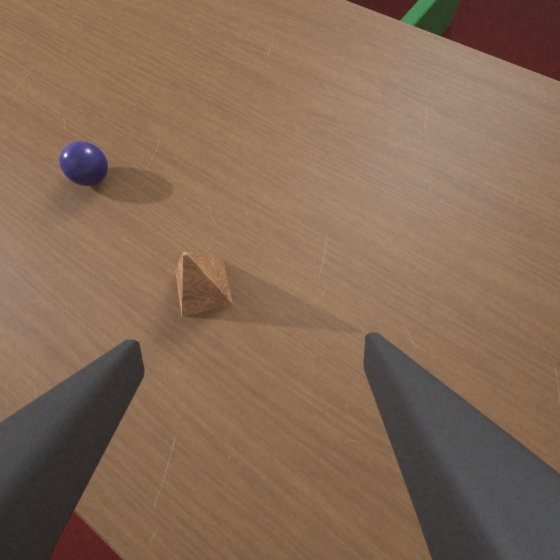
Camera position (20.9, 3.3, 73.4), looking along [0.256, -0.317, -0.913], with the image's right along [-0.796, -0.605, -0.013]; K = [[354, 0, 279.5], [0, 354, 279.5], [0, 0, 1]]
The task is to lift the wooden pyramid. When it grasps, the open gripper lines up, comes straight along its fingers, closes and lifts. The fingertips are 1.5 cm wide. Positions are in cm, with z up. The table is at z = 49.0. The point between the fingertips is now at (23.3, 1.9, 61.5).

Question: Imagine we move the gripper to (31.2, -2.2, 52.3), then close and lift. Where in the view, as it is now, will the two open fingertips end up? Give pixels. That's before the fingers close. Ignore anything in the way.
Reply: (155, 265) and (267, 262)

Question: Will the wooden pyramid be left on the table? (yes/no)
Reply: no

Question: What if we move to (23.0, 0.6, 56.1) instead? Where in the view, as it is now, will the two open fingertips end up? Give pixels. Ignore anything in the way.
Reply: (207, 362) and (361, 358)

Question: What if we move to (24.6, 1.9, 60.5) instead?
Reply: (128, 342) and (330, 336)

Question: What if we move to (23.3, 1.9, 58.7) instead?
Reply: (166, 370) and (350, 365)
